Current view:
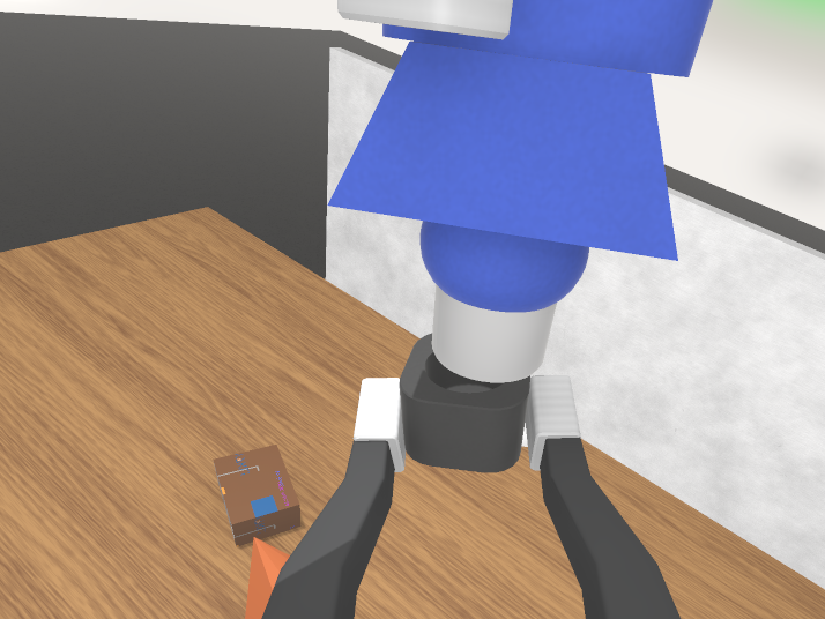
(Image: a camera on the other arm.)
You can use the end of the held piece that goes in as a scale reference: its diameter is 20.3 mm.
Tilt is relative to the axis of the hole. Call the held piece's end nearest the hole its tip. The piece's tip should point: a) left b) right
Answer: b

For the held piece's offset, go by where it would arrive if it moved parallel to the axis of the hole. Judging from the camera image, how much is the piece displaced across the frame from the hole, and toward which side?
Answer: 3.8 mm toward the right

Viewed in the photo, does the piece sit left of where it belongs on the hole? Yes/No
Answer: No

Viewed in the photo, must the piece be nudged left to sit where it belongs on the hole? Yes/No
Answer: Yes

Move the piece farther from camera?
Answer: Yes

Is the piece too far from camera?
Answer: No

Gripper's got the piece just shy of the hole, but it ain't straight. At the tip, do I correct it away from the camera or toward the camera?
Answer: Away
